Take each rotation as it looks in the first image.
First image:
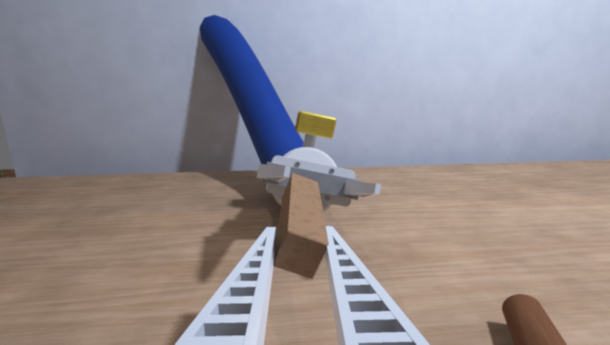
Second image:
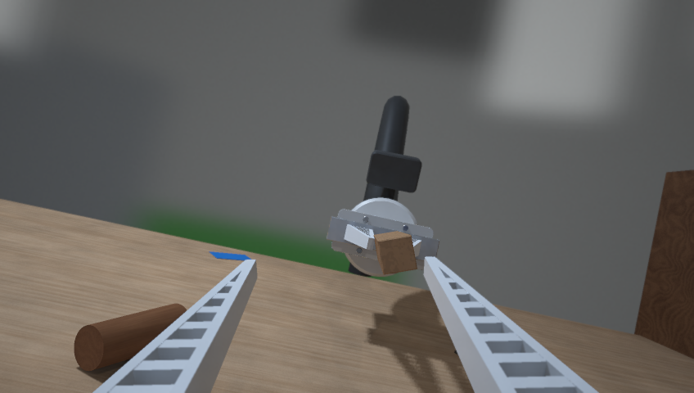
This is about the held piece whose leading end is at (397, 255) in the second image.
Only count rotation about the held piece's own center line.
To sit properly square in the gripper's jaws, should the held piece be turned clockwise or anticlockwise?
Anticlockwise

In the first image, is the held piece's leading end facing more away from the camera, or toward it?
Away

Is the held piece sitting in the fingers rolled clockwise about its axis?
Yes
